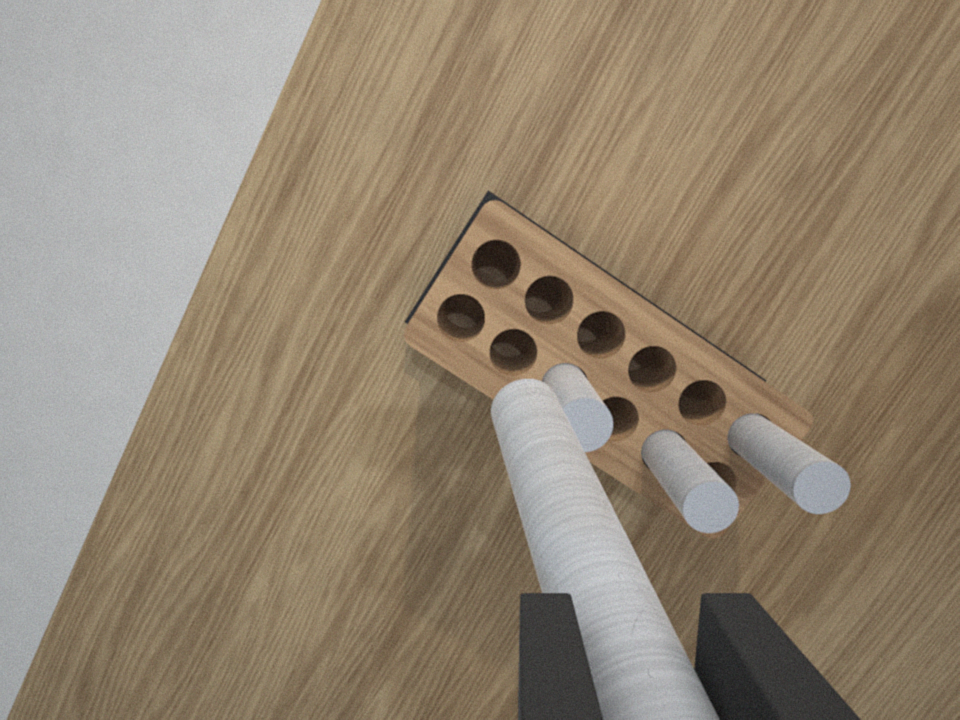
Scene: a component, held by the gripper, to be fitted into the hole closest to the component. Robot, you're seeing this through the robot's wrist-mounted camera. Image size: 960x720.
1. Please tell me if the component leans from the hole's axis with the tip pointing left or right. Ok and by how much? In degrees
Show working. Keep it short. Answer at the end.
Tip at (524,408)
50 mm back along its center line: (577,543)
If it were straight, that would be at (539,484)
The difference has a component of 41.5 px right
At about 5.32 px/mm, that's 41.5 / 5.32 = 7.8 mm
Its rear end leans asin(7.8 / 50) = 9° that way, so its tip points left
Answer: Left, 9°

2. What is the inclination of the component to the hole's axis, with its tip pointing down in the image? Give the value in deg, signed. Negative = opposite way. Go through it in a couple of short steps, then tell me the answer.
Tip at (524,408)
50 mm back along its center line: (577,543)
If it were straight, that would be at (539,484)
The difference has a component of 64.4 px down in the image
At about 4.92 px/mm, that's 64.4 / 4.92 = 13.1 mm
Its rear end leans asin(13.1 / 50) = 15° that way, so its tip points up in the image
Answer: -15
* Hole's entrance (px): (513,352)
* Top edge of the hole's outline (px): (513,328)
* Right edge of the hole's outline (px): (537,352)
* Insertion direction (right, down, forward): [0.03, -0.20, 0.98]
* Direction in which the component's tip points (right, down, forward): [-0.13, -0.45, 0.88]

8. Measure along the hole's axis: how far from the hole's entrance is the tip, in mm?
Unclear when looking along the axis: probably 69 to 94 mm. A side view would help.
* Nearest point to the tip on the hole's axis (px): (524,408)
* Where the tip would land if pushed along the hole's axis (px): (513,352)
